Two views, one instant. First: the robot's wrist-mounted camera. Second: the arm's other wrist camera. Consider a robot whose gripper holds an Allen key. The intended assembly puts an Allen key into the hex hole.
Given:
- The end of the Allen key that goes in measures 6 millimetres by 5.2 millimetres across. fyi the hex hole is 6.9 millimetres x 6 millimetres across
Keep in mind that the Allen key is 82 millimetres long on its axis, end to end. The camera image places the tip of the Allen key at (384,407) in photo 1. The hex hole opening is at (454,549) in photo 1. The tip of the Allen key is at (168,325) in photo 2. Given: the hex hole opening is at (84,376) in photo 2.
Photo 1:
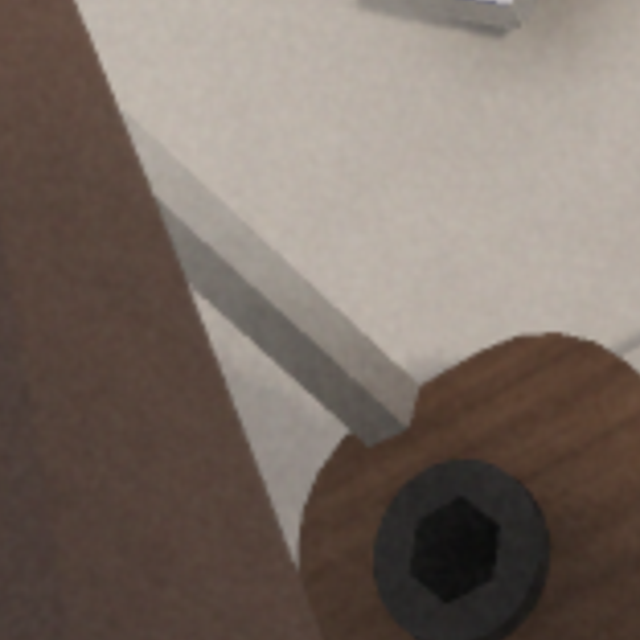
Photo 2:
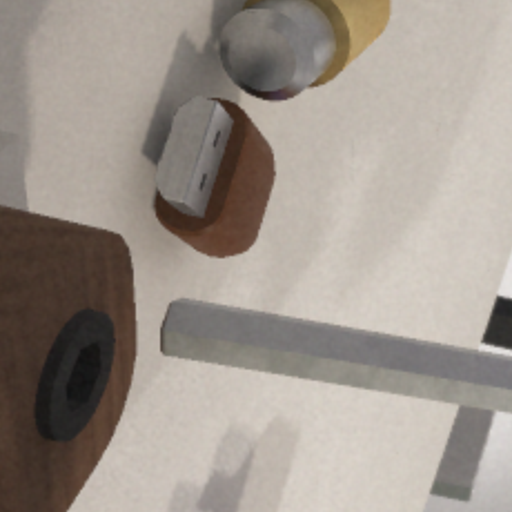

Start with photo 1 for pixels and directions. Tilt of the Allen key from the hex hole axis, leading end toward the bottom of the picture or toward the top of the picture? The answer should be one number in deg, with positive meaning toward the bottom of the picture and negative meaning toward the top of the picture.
+2

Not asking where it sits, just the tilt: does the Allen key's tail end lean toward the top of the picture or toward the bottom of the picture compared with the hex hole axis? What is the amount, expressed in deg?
Up, 2 deg

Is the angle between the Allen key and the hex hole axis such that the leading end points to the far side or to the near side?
Near side

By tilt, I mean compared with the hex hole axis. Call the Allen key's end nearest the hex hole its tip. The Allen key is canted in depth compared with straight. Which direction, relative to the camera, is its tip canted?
Toward the camera

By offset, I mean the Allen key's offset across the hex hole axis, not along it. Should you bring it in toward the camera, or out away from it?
In toward the camera
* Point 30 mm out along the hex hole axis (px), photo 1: (170,318)
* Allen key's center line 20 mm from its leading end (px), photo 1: (200,238)
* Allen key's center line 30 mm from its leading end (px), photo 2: (489,380)
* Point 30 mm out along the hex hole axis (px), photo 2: (426,450)
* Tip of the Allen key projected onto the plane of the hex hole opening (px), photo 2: (128,316)
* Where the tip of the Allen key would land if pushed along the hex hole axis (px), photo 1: (414,433)
